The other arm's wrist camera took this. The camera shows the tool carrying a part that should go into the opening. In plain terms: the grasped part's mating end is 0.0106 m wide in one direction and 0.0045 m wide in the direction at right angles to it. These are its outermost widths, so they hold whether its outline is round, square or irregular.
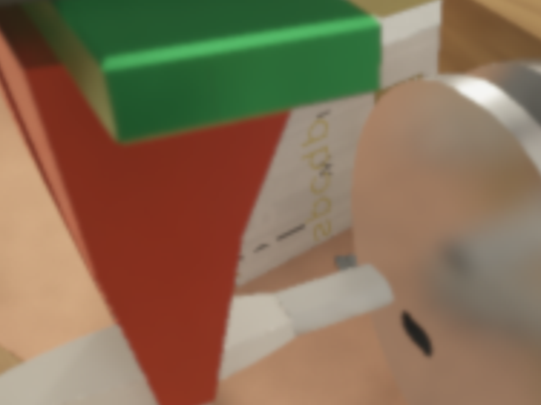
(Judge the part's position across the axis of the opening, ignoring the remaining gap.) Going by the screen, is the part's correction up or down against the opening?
The correction is down on the screen.

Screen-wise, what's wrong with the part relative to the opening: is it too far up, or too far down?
It's too far up on the screen.

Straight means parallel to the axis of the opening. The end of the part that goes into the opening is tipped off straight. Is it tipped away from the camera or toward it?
toward

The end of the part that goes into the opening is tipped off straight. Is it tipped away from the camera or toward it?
toward

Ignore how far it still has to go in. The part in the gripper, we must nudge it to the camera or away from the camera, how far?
Away from the camera, 10 mm.
